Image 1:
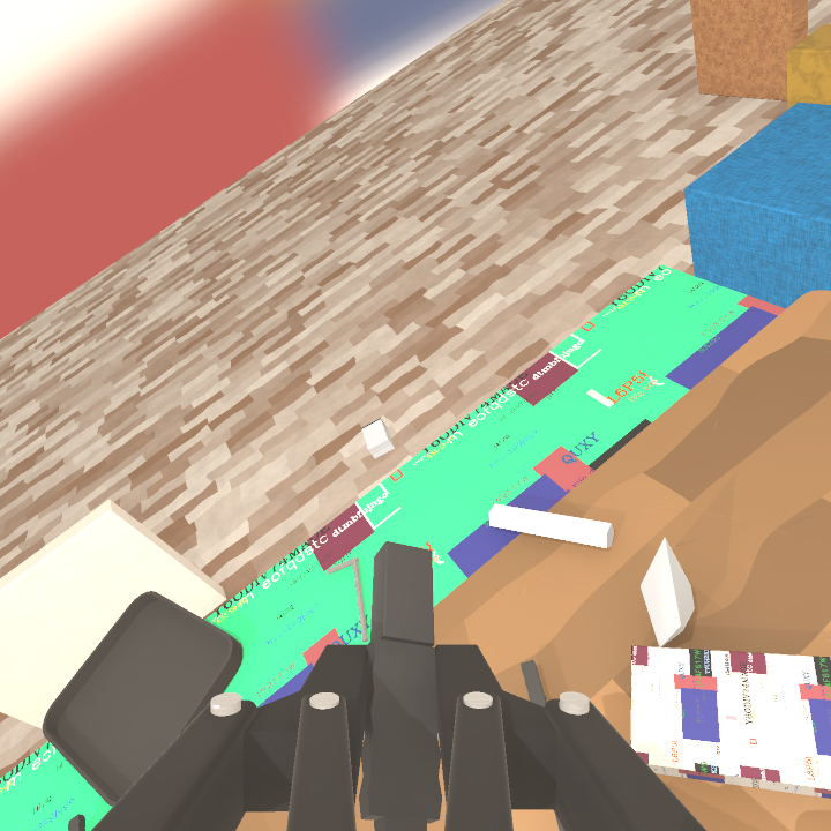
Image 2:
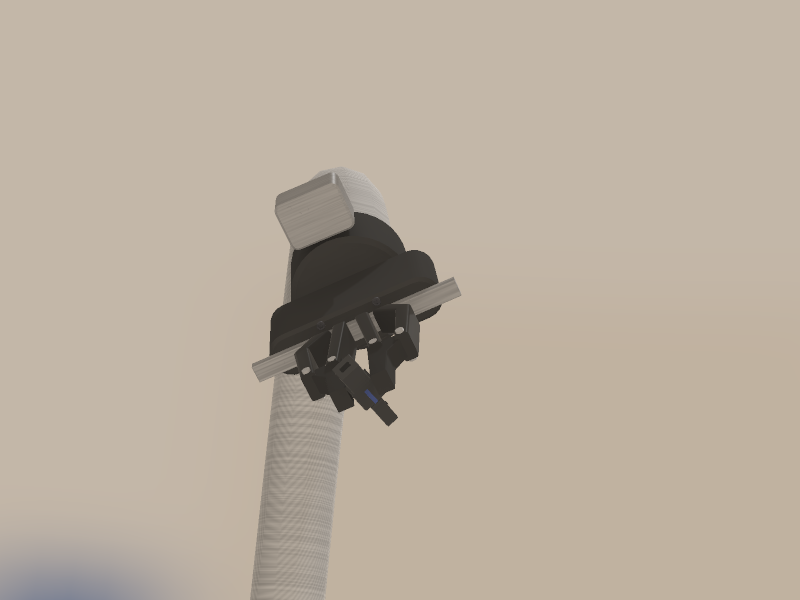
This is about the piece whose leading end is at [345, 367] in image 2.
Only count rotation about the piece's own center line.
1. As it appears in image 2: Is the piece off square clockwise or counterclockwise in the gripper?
Counterclockwise
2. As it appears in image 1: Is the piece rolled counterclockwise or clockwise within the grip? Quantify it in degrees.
Clockwise, 22°
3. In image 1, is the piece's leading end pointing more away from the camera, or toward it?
Away
